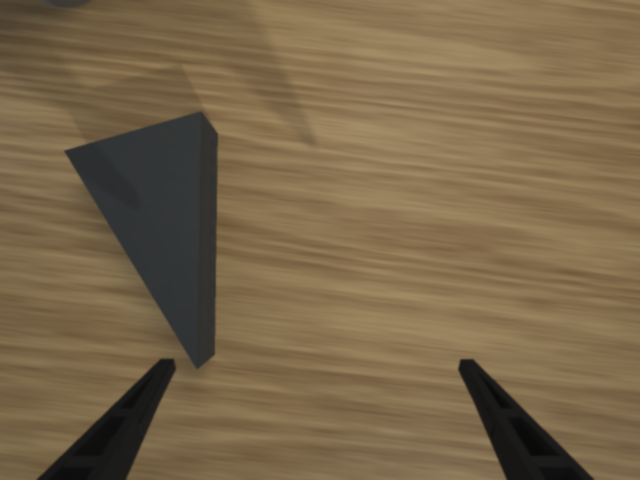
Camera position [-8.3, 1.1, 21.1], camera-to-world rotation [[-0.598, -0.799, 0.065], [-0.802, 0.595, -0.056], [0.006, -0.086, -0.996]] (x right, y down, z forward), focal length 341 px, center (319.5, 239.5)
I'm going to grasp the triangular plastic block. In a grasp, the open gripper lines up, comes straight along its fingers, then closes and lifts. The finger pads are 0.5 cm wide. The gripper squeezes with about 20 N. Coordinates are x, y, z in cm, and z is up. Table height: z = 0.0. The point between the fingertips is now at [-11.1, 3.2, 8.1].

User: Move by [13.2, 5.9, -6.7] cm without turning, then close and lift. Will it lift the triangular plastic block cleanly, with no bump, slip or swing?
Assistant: No

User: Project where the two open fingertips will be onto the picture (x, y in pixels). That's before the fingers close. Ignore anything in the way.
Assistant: [10, 208] and [192, 208]
